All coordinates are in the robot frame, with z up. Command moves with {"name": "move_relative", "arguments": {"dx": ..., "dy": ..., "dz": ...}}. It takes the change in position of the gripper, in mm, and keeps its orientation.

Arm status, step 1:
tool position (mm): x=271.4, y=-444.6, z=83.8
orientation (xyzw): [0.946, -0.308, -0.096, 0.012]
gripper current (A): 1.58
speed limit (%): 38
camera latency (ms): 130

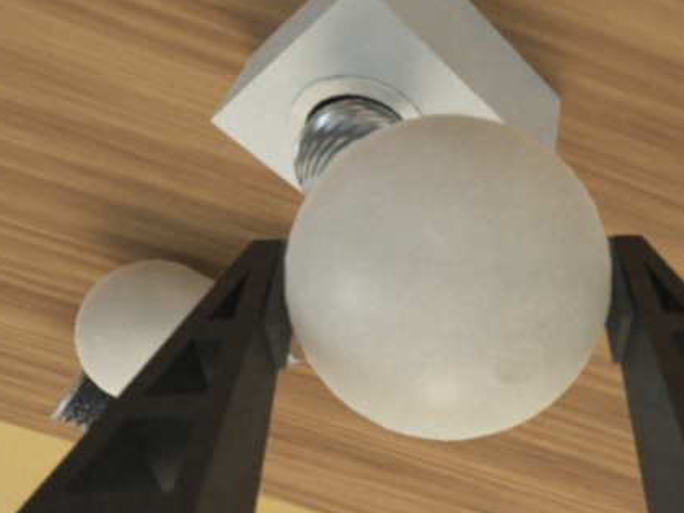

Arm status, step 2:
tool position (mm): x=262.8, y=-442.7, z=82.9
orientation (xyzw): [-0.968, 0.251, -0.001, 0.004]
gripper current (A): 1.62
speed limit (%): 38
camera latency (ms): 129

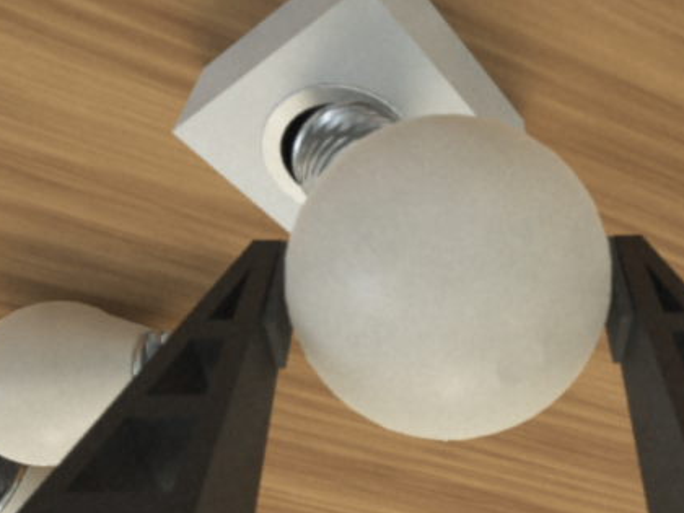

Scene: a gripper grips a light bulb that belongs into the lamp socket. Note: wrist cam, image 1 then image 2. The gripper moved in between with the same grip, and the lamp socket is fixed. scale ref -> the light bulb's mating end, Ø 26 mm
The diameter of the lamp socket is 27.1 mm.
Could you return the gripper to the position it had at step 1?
{"name": "move_relative", "arguments": {"dx": 8.6, "dy": -1.9, "dz": 0.9}}
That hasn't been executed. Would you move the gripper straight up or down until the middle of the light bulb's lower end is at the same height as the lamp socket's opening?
{"name": "move_relative", "arguments": {"dx": 0.0, "dy": 0.0, "dz": -8.1}}
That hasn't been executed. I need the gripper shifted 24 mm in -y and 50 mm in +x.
{"name": "move_relative", "arguments": {"dx": 50.0, "dy": -24.0, "dz": 0.0}}
